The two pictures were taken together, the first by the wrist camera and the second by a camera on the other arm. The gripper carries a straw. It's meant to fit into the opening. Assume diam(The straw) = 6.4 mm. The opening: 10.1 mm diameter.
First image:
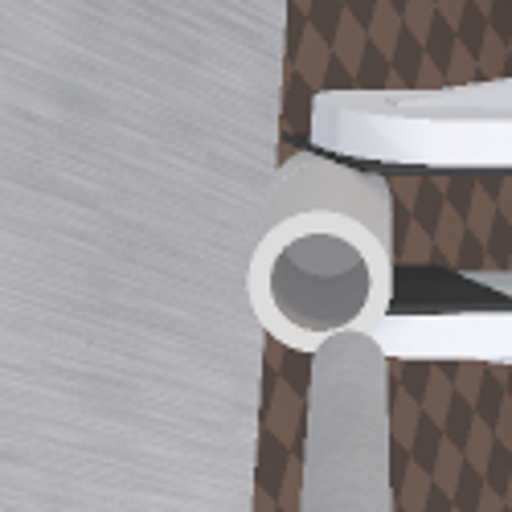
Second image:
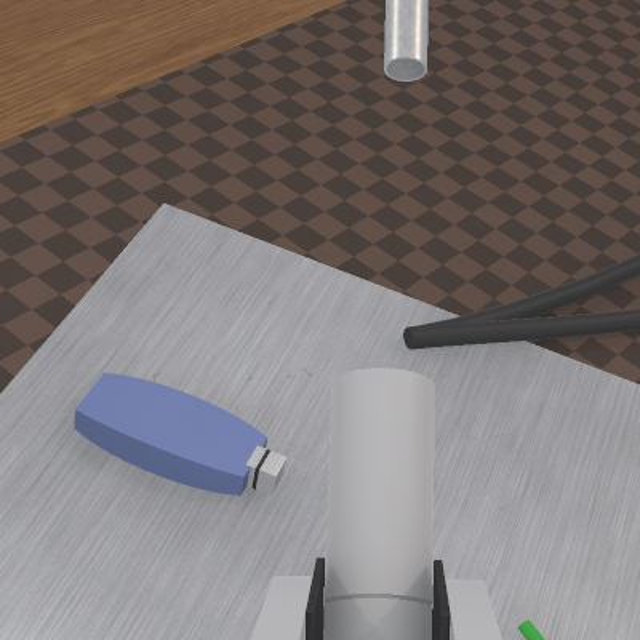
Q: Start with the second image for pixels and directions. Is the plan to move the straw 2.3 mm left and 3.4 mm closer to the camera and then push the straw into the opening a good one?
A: No. That move goes the wrong way. Shift the straw 2.3 mm left and 3.4 mm farther from the camera. Then slide it straight in.
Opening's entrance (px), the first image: (320, 282)
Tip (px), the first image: (349, 367)
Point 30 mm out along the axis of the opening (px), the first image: (313, 344)
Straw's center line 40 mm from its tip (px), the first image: (346, 483)
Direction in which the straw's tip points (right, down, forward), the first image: [0.01, -0.24, 0.97]
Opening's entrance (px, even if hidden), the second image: (383, 385)
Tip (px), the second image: (405, 69)
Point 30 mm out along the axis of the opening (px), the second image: (387, 193)
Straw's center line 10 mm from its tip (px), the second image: (406, 10)
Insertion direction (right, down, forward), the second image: [-0.02, 0.97, -0.25]
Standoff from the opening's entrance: 48.6 mm
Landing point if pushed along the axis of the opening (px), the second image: (399, 378)
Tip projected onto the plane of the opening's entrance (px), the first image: (355, 263)
